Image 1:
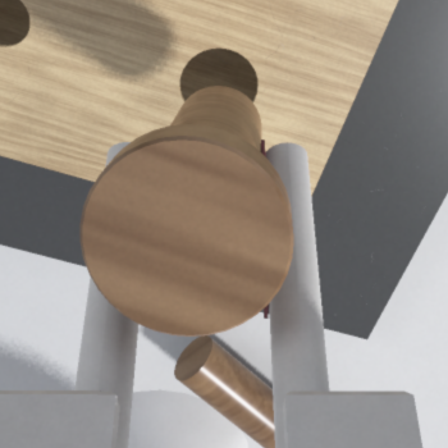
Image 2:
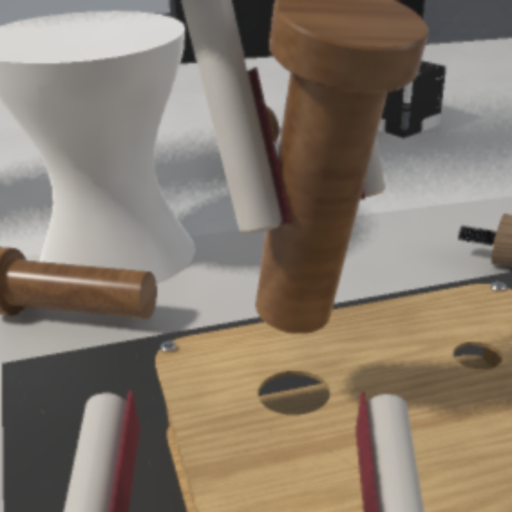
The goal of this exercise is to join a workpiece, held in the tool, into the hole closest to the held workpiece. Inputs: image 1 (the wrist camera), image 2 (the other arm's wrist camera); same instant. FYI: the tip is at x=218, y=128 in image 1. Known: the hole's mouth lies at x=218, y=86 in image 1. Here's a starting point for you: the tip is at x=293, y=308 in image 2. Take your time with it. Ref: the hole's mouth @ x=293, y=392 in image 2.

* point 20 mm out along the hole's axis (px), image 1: x=218, y=115
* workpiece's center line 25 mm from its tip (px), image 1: x=211, y=155
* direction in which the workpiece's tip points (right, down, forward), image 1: [0.05, -0.29, 0.96]
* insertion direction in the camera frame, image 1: [-0.01, -0.48, 0.88]
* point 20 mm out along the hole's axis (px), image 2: x=293, y=334
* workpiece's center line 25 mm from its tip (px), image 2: x=309, y=228
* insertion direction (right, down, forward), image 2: [0.03, 0.76, 0.65]
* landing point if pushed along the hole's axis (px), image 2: x=294, y=392
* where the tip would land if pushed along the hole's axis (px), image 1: x=219, y=85
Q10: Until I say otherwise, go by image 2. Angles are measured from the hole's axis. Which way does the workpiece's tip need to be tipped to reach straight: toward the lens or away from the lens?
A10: Toward the lens, by 8°.
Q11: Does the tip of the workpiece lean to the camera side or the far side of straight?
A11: It leans to the far side, by 8°.
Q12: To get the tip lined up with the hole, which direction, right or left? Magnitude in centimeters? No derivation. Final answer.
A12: left, 0.01 cm
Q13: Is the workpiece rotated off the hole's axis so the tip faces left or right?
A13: left
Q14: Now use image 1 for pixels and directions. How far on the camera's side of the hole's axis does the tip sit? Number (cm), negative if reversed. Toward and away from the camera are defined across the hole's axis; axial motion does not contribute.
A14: +0.03
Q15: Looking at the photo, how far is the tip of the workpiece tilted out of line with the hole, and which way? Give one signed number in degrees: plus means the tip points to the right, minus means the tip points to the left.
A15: 3°
